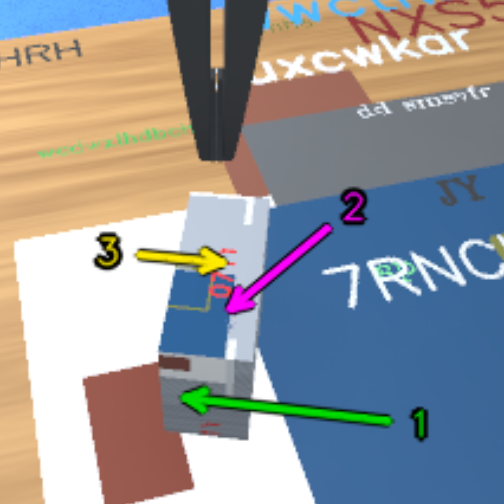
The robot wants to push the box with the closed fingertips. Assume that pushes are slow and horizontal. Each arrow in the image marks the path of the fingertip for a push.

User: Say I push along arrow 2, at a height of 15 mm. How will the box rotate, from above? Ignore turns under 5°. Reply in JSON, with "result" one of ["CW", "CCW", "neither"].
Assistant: {"result": "CCW"}
